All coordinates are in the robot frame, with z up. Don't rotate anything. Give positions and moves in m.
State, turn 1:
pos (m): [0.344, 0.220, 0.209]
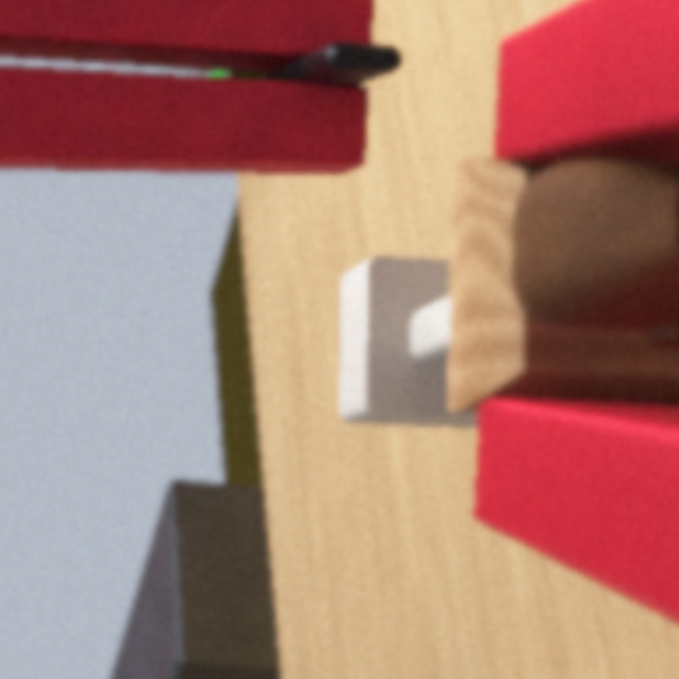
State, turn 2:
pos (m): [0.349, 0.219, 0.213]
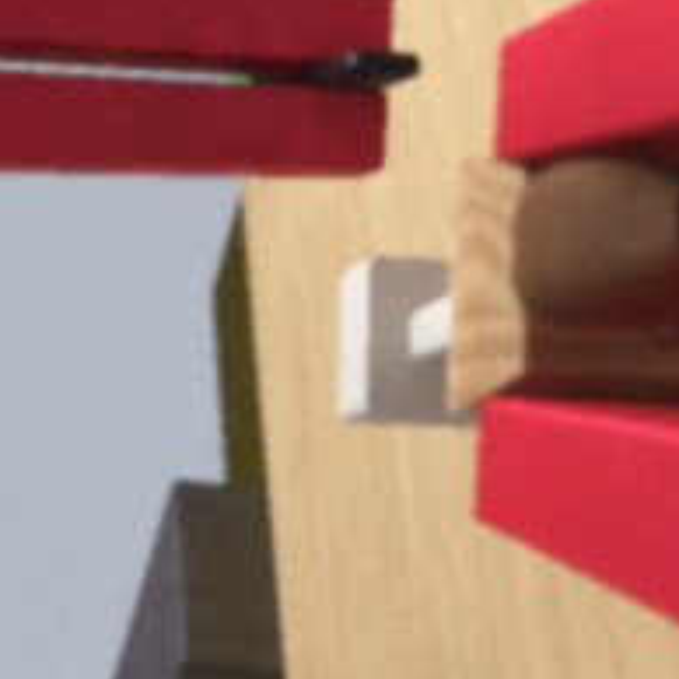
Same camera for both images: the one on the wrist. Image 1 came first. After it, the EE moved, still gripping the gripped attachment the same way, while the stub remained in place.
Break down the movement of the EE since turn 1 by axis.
[0.005, -0.001, 0.004]
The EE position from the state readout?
[0.349, 0.219, 0.213]
